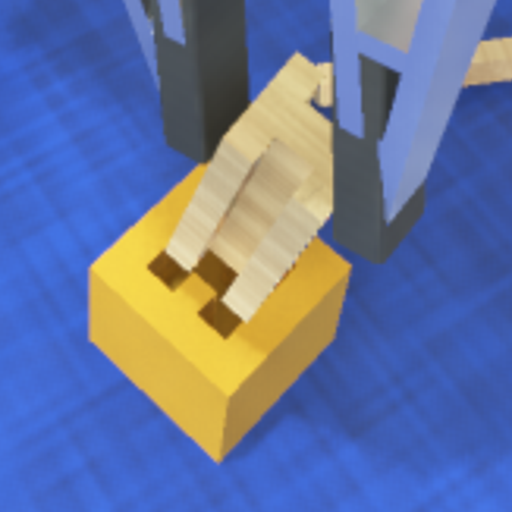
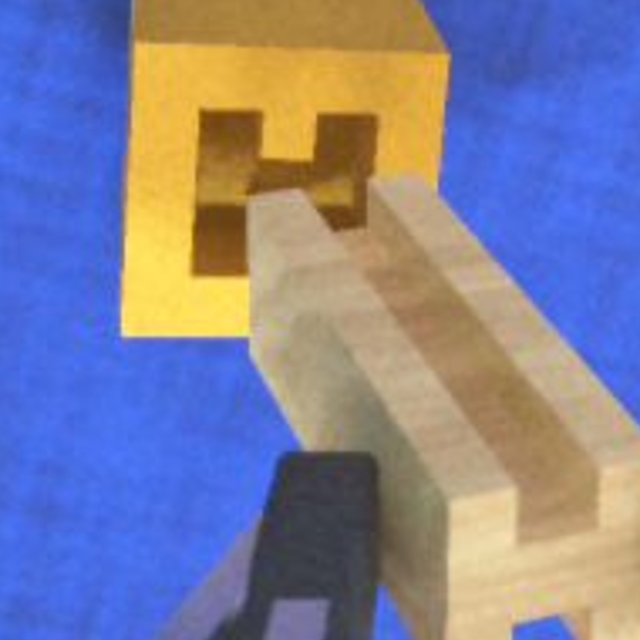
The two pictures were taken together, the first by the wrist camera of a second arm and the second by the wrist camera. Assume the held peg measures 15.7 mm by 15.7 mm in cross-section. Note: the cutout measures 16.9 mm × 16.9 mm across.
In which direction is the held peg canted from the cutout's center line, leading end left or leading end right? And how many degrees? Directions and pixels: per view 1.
8° left
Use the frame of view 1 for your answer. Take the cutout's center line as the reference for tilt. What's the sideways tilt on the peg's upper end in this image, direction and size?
Right, 8°
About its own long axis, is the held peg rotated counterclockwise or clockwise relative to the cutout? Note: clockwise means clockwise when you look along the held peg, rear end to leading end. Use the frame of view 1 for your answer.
counterclockwise
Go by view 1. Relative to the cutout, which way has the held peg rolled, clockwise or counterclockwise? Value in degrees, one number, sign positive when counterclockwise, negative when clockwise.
5
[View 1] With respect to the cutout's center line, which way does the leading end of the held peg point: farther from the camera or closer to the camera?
farther
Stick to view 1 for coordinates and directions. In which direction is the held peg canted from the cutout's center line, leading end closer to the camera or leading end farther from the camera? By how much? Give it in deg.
10° farther
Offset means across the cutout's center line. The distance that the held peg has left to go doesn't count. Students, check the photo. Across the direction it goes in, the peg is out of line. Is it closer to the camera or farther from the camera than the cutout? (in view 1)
Closer
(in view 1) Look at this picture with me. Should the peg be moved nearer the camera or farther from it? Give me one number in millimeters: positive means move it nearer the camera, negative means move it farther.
-3 mm
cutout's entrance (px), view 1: [221, 266]
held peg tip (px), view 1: [237, 246]
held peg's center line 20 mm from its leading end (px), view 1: [264, 205]
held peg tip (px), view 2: [333, 262]
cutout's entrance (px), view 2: [284, 195]
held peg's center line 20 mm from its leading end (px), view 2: [411, 373]
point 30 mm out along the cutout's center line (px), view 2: [314, 330]
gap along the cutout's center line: 13 mm
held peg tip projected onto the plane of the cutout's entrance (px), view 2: [319, 209]
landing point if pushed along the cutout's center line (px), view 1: [231, 286]
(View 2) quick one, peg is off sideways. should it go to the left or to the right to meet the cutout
to the left
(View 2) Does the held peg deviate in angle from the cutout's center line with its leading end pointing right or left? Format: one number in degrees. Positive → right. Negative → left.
-11
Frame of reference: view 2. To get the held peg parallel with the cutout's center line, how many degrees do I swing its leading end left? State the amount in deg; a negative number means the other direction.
-11
